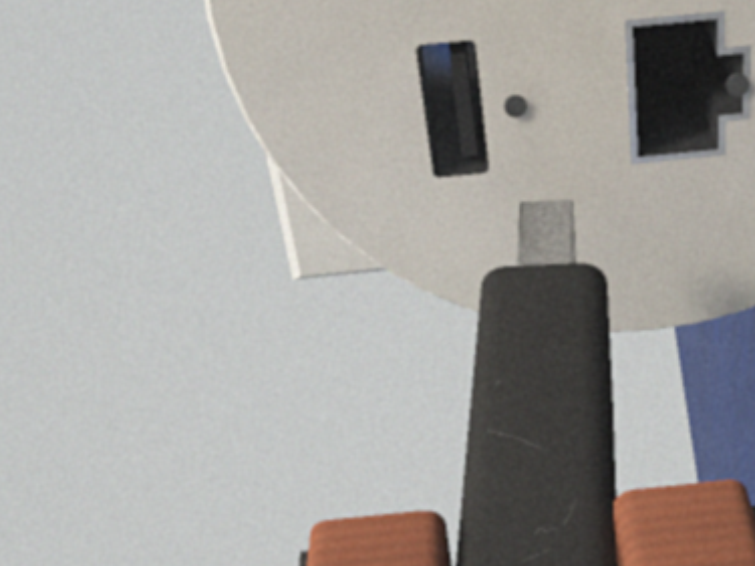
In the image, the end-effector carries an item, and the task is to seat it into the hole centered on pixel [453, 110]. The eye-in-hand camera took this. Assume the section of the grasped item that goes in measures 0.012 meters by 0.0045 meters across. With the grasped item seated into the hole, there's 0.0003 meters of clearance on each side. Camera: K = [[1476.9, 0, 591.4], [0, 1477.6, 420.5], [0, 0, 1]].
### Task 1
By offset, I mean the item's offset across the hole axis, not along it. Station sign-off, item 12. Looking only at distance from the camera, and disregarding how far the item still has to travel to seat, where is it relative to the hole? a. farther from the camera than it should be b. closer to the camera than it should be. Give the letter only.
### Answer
a

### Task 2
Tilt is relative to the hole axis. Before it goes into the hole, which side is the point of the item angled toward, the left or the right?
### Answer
It's angled toward the right.

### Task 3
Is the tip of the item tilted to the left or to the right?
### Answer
The tip is tilted to the right.

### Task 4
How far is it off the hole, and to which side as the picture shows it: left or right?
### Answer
7.0 mm to the right

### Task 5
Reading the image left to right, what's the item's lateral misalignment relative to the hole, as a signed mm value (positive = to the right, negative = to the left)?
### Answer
+7.0 mm

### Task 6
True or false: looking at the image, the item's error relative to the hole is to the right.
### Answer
True
